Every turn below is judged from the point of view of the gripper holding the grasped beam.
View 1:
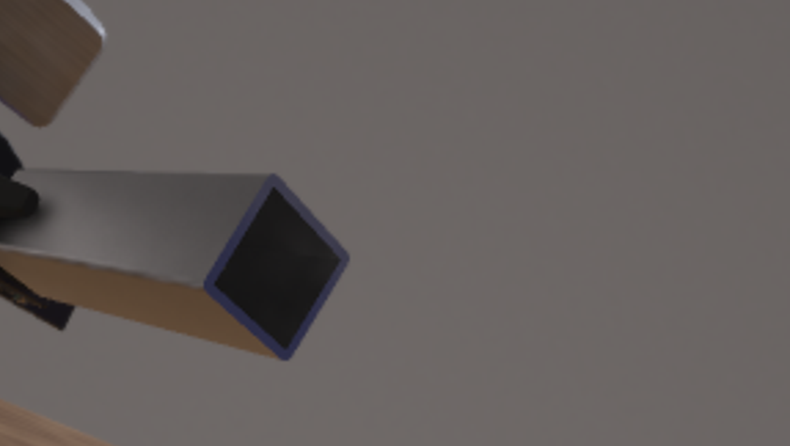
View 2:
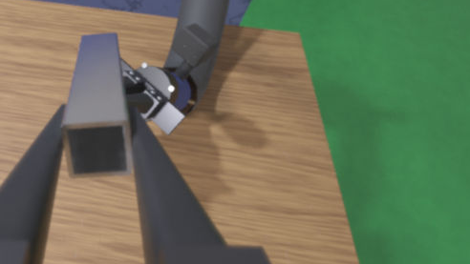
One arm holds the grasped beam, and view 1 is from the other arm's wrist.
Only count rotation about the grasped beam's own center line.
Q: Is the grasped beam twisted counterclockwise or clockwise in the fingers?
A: Counterclockwise
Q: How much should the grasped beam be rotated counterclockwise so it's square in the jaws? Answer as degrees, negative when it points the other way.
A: -6
